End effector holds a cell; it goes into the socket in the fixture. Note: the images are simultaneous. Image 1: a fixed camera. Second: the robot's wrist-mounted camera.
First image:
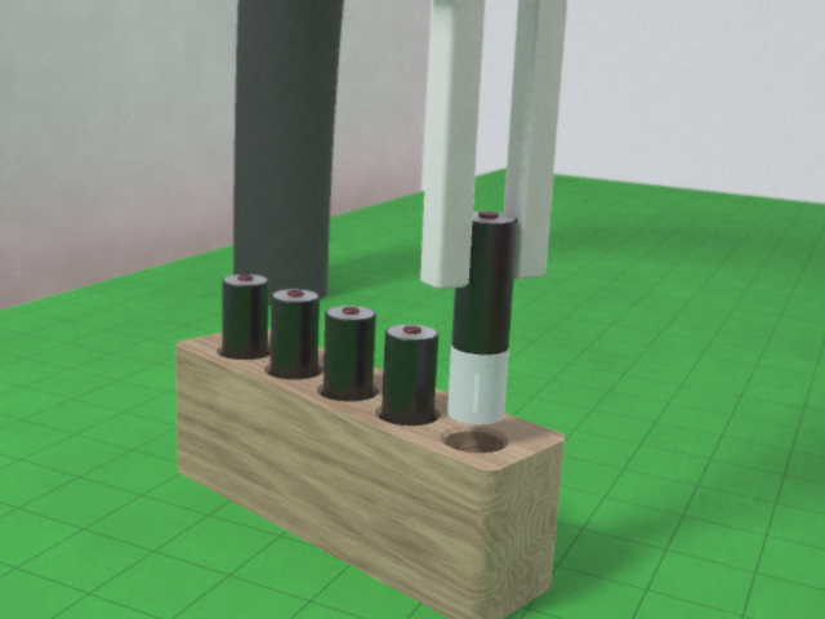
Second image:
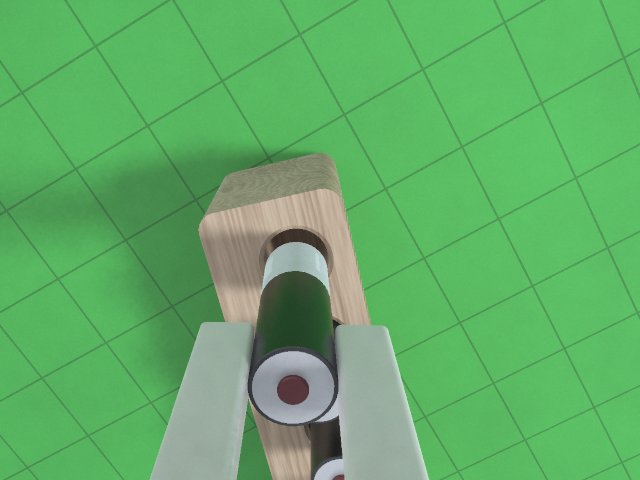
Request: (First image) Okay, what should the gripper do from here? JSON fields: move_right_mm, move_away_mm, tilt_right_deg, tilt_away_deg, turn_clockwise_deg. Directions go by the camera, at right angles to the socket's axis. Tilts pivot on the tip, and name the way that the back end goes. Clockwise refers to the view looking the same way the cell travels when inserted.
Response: {"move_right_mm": 0.2, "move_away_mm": 0.0, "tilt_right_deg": 0, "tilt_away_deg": 0, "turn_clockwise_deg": 0}
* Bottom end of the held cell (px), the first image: (475,414)
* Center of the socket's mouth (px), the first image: (474,439)
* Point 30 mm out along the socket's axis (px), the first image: (480,351)
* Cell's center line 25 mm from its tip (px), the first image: (480,341)
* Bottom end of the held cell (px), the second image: (296,271)
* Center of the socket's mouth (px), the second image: (296,260)
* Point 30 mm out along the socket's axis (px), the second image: (294,300)
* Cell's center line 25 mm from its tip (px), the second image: (295,306)
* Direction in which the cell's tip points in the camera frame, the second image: [-0.02, -0.32, 0.95]
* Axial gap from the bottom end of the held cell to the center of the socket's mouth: 8 mm
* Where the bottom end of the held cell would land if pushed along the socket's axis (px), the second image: (296,261)
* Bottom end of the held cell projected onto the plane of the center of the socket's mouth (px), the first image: (474,438)
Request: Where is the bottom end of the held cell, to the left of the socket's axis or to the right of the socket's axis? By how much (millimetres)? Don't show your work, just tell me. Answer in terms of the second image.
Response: 0 mm
